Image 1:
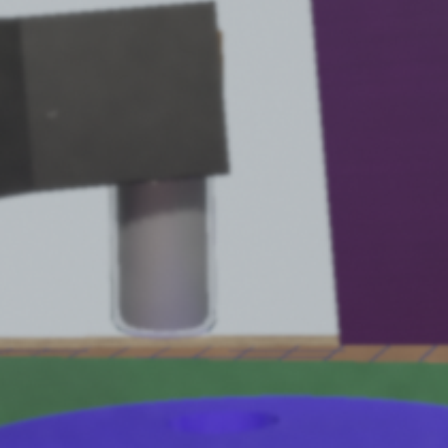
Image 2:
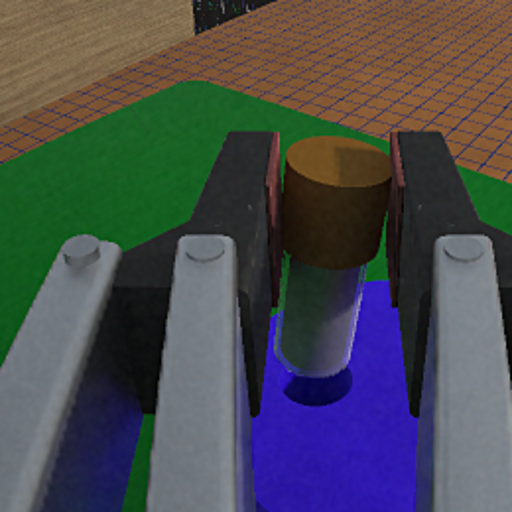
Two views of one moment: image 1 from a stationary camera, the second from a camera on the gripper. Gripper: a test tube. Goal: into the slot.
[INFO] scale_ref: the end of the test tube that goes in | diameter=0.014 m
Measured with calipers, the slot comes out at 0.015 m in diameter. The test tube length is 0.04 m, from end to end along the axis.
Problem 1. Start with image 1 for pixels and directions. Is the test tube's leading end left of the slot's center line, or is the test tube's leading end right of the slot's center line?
Left

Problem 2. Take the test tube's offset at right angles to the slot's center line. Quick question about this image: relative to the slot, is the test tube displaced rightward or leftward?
It's displaced leftward.

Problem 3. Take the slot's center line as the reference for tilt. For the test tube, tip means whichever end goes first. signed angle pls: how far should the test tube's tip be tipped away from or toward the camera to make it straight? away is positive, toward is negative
-7°

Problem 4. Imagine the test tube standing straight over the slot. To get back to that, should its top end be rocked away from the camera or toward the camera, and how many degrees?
Away from the camera, 7 degrees.

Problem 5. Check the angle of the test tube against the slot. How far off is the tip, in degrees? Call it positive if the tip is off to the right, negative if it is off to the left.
-4°

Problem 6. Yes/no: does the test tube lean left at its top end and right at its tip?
no
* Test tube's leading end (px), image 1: (163, 327)
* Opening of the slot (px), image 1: (222, 421)
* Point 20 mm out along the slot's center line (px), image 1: (210, 275)
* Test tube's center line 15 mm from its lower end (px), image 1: (161, 219)
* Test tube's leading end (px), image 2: (311, 354)
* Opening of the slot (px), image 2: (315, 379)
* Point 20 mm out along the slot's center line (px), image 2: (313, 304)
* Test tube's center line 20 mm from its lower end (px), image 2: (324, 266)
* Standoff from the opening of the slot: 13.5 mm
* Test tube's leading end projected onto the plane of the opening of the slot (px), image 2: (312, 403)
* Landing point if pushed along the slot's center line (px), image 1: (172, 425)
